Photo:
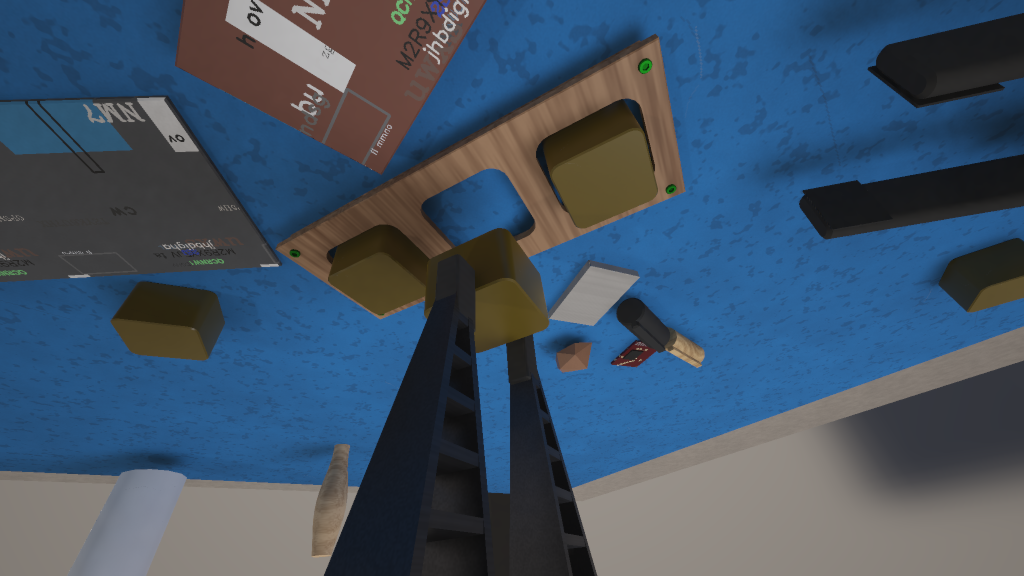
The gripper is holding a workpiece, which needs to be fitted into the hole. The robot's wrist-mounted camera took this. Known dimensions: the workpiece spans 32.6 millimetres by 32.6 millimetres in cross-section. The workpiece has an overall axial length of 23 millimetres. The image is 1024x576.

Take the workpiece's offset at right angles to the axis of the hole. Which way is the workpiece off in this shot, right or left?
It's off to the right.
